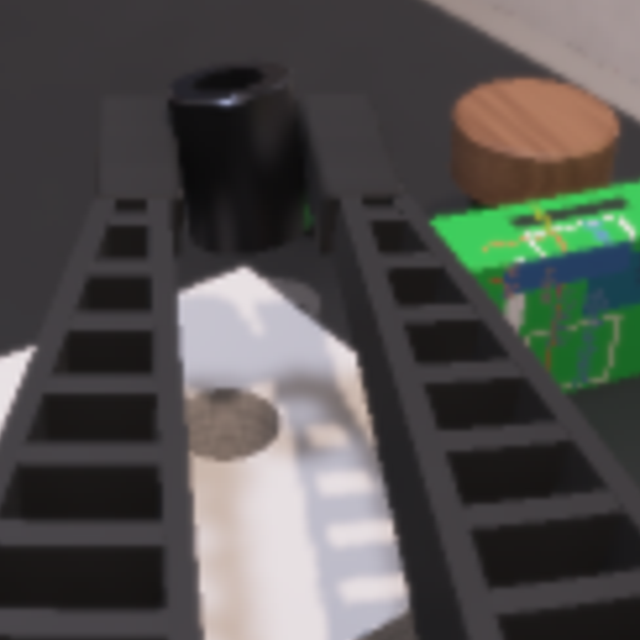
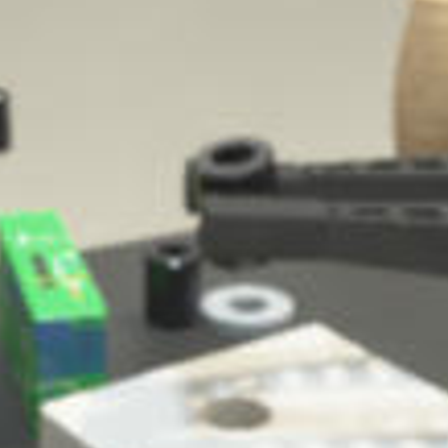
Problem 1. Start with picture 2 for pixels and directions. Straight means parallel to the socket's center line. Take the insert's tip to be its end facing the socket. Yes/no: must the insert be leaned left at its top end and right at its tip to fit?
no
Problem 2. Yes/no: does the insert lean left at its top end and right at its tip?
yes
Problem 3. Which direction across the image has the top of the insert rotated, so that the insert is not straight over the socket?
Left
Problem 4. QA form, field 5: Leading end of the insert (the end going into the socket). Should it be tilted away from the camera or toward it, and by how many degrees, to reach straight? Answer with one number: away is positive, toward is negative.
-8°
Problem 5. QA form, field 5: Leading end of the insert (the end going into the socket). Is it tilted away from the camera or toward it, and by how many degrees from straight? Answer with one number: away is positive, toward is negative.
8°
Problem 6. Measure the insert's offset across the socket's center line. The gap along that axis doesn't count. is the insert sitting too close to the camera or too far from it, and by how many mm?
too far from the camera, 3 mm
